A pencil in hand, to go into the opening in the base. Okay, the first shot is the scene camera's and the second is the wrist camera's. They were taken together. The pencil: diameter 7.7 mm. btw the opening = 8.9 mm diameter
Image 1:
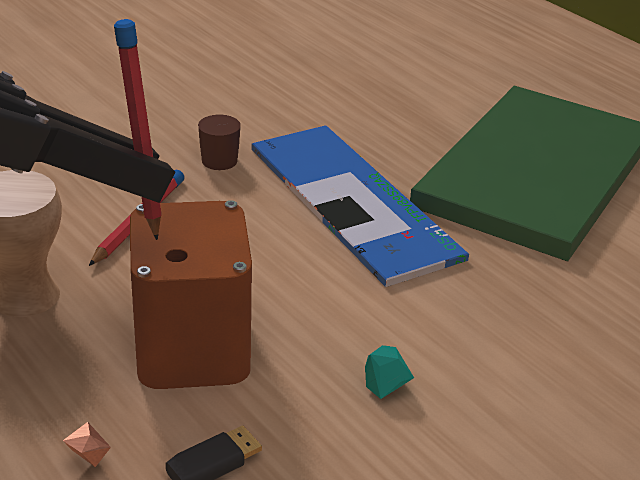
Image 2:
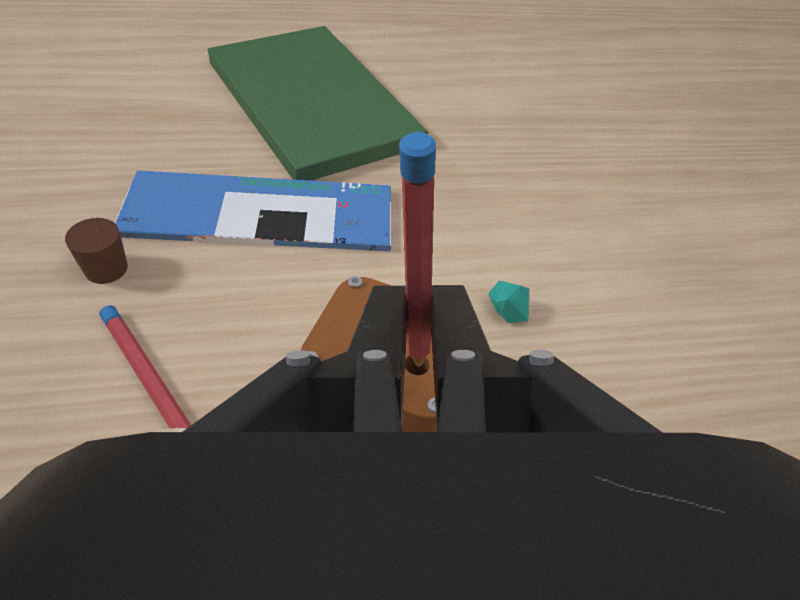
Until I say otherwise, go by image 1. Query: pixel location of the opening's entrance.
[176, 255]
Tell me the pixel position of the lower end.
[156, 239]
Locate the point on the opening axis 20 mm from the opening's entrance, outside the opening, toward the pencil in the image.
[175, 215]
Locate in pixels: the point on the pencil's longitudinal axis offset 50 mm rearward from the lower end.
[140, 128]
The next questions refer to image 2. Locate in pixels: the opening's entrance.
[417, 364]
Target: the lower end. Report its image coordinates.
[419, 367]
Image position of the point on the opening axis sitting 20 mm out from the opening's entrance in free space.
[423, 330]
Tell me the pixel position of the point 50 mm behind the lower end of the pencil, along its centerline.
[418, 271]
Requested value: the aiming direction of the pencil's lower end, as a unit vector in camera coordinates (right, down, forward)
[0.03, 0.60, 0.80]
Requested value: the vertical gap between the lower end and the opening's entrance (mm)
10.1 mm
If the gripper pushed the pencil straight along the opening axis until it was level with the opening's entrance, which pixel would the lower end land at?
[415, 384]
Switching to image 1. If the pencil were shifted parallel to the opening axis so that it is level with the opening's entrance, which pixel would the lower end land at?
[157, 259]
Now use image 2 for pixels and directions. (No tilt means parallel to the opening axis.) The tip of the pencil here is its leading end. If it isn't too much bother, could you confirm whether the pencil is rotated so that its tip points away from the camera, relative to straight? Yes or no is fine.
Yes
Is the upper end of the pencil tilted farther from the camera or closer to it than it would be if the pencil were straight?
closer
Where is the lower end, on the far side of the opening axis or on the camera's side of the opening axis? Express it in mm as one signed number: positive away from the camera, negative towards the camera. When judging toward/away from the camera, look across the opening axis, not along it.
-8.2
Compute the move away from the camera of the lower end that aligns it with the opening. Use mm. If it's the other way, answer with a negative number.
8.2
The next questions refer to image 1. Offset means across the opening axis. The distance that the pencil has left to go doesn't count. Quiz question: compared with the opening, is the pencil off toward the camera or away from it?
Toward it
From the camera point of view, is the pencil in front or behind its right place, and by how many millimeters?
In front, 2.3 mm
